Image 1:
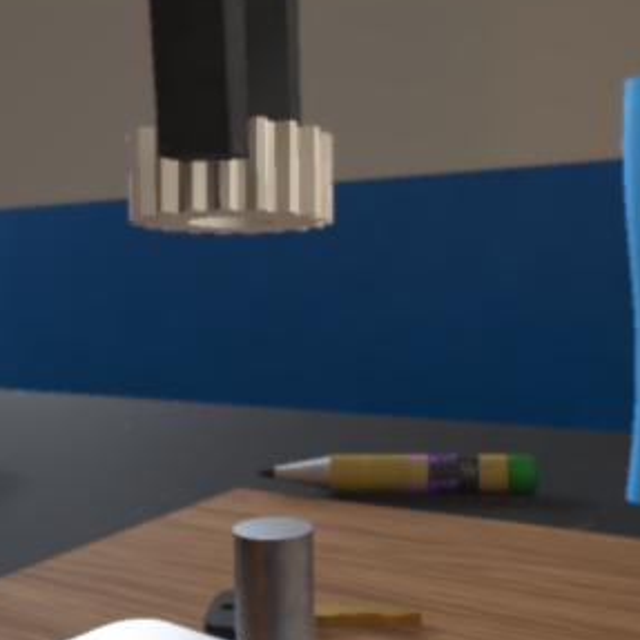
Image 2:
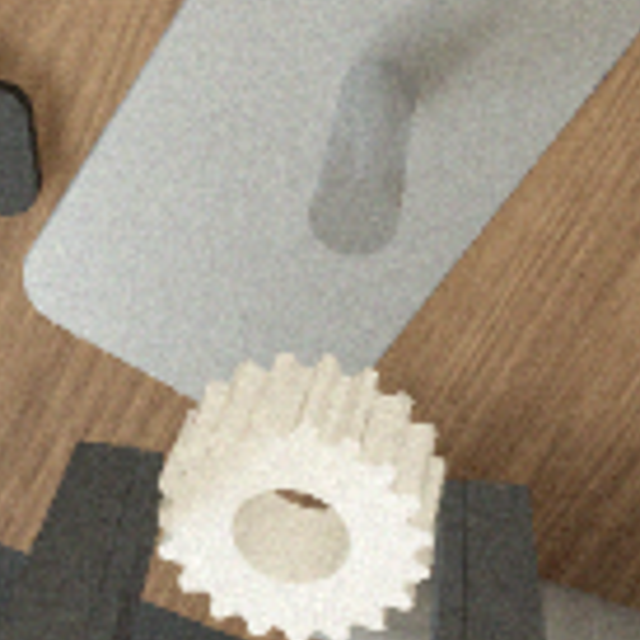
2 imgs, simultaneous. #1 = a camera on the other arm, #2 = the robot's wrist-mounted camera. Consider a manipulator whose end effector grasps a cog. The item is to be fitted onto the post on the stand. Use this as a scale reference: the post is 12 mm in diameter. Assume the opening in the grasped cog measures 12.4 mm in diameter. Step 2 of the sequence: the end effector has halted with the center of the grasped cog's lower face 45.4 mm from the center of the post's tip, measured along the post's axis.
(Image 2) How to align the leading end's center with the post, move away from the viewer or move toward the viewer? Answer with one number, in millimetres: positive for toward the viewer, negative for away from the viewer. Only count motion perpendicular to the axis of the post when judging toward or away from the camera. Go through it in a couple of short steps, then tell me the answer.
Image 2: leading end at [313, 464], post at [353, 218]
Image 1: leading end at [231, 222], post at [272, 527]
Let g be the gap along the axis, d the offset away from image 2's camera, and s the offset to the right in image 2
s ≈ 0.9 mm
In image 2 it looks 27.0 mm out along the axis: 0.51 g + 0.86 d = 27.0
In image 1 it looks 43.8 mm out along the axis: 0.96 g + 0.08 d - 0.26 s = 43.8
Solving: g = 45.5 mm, d = 4.4 mm
Answer: 4.4
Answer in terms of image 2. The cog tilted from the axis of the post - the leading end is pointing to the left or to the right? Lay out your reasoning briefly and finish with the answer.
Leading end at [313, 464]
10 mm back along its center line: [294, 525]
If it were straight, that would be at [301, 526]
The difference has a component of 7.1 px to the left
At about 9.71 px/mm, that's 7.1 / 9.71 = 0.7 mm
Its rear end leans asin(0.7 / 10) = 4° that way, so its leading end points to the right
Answer: Right
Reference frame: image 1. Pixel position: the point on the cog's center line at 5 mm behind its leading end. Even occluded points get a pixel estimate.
[231, 187]
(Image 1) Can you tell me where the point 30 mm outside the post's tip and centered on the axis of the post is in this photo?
[267, 327]
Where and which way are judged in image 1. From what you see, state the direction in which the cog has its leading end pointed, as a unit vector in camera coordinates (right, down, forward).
[0.01, 1.00, 0.04]
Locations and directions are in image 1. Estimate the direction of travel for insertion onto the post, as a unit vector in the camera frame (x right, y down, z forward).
[0.02, 0.99, 0.11]
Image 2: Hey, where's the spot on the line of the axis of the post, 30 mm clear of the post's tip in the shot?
[327, 347]
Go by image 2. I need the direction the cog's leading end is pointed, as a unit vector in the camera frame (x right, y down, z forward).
[0.13, -0.48, 0.87]
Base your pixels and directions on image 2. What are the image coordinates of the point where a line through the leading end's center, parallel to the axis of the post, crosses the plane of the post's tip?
[354, 248]
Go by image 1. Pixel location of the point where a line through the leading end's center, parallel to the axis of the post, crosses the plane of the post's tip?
[241, 527]
